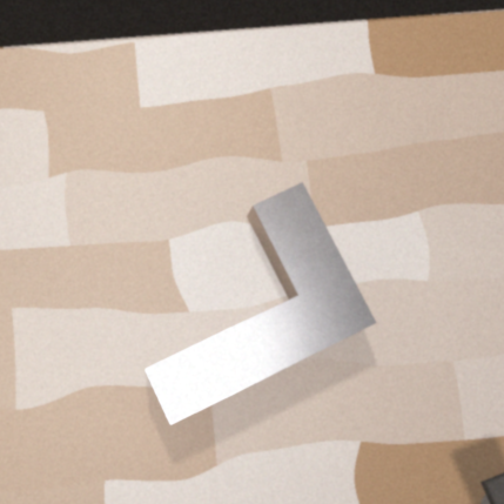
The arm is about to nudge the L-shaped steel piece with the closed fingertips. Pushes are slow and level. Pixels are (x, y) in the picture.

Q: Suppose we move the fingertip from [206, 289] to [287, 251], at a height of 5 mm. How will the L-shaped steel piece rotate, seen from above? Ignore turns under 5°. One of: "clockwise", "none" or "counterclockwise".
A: clockwise
